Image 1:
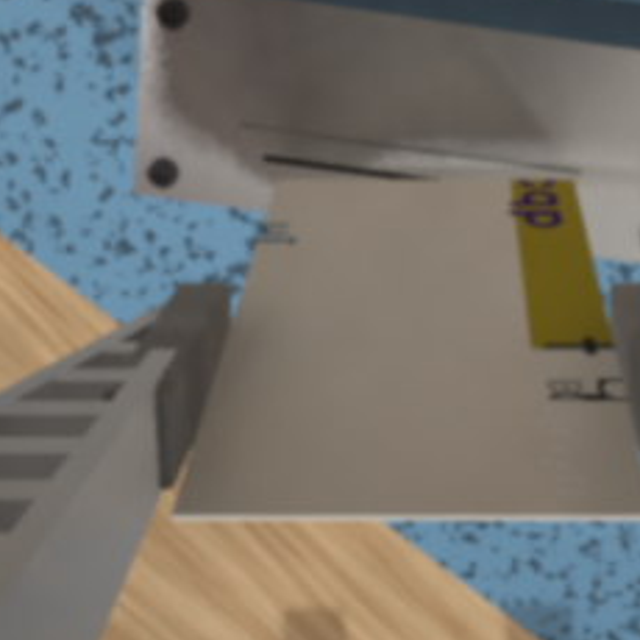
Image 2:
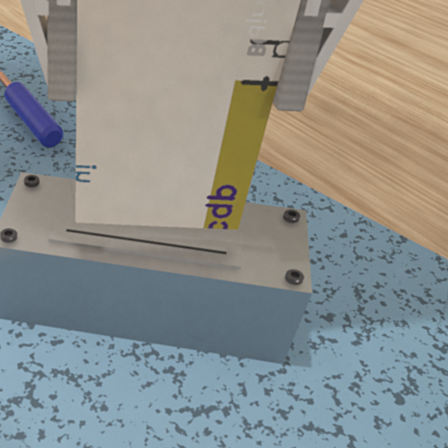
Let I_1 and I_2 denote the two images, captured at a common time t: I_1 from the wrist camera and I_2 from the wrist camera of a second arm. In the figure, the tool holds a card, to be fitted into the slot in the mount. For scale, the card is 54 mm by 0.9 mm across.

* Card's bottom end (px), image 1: [425, 181]
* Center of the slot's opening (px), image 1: [408, 178]
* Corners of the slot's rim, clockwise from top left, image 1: [268, 155], [547, 193], [546, 200], [267, 162]
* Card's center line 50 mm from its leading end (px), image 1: [419, 336]
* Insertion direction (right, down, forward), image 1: [0.00, -0.37, 0.93]
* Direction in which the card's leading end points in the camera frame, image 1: [0.00, -0.40, 0.92]
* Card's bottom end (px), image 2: [156, 225]
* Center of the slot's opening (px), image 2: [145, 241]
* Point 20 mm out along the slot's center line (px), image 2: [150, 193]
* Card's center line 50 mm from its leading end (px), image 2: [175, 89]
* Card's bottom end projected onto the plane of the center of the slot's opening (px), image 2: [154, 238]
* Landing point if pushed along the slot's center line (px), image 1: [426, 169]

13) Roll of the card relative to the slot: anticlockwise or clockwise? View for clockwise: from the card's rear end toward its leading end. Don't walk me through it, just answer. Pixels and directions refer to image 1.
Anticlockwise

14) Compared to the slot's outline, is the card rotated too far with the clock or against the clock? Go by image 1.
against

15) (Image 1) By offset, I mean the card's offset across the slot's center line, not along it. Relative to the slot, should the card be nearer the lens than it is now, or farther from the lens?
Farther

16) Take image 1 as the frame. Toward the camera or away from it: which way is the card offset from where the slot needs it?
Toward

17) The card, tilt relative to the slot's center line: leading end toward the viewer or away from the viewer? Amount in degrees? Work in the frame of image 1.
Toward, 2 degrees

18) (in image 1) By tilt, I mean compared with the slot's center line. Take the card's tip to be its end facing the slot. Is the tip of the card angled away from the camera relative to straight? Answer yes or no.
no

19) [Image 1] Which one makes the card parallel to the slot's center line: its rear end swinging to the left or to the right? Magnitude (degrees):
0 degrees
